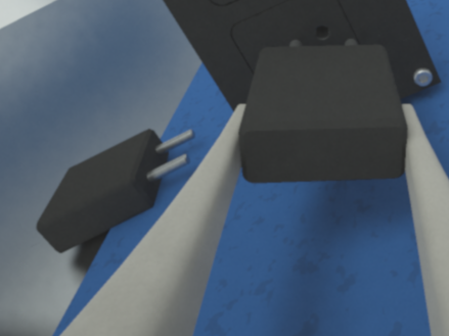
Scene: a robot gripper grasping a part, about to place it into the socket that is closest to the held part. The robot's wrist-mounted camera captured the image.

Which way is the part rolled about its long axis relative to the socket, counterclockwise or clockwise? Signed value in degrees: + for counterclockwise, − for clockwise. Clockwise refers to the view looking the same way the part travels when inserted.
-24
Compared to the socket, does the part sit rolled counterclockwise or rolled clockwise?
Clockwise
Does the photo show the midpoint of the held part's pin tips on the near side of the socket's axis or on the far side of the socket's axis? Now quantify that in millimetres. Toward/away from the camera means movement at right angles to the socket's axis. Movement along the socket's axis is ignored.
0.8 mm to the near side
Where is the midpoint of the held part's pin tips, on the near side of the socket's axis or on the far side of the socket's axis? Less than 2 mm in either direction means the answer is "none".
none
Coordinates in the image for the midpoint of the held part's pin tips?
[323, 44]
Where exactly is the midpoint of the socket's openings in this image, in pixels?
[297, 43]
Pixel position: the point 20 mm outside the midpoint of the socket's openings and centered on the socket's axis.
[294, 70]
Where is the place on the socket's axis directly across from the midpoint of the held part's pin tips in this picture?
[297, 45]
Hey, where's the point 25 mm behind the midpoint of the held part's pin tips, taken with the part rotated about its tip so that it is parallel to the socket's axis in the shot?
[323, 80]
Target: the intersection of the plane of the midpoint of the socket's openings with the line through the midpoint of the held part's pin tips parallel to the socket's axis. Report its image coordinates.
[323, 42]
